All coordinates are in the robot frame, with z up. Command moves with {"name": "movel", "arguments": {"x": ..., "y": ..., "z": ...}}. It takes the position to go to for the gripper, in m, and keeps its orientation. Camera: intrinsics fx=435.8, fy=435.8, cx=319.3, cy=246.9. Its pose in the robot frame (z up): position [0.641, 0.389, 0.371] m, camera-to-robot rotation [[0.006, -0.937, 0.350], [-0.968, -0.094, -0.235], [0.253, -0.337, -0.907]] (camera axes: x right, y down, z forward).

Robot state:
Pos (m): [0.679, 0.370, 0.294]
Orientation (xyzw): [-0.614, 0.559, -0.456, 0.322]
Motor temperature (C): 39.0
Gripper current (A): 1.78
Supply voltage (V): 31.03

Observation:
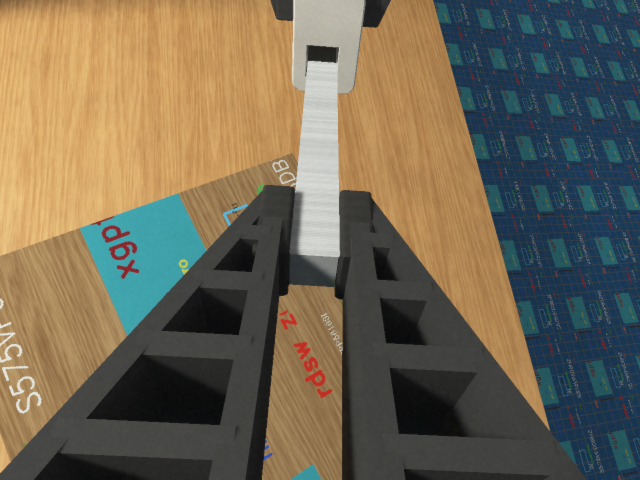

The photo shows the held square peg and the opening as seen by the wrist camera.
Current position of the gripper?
[0.679, 0.370, 0.294]
